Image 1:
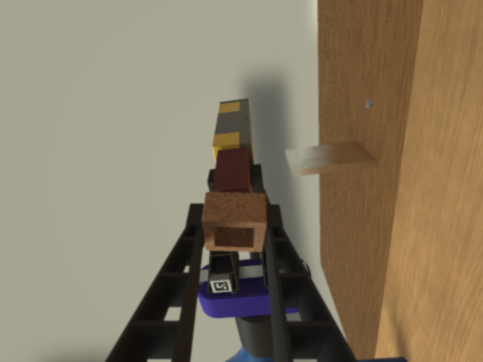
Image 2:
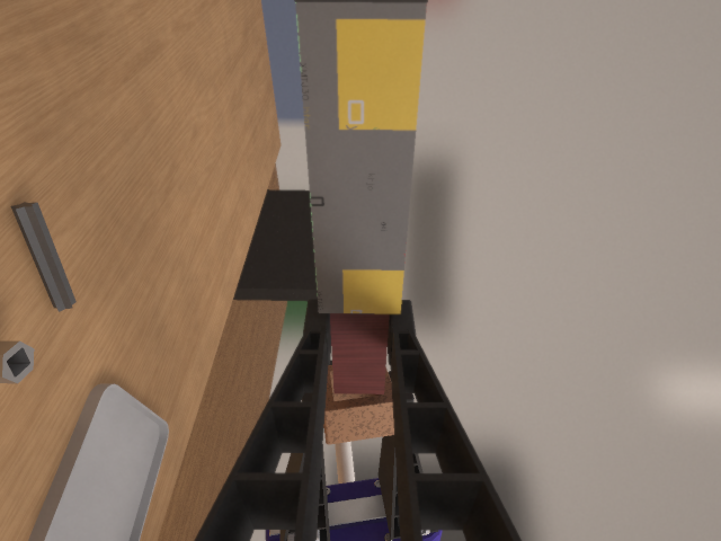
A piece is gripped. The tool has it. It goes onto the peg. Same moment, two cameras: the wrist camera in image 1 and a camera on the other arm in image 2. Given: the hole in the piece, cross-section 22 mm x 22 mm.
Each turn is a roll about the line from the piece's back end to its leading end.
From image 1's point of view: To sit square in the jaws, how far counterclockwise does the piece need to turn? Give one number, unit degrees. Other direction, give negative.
0
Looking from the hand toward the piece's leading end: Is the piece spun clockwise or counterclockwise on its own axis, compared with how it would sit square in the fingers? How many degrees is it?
0 deg
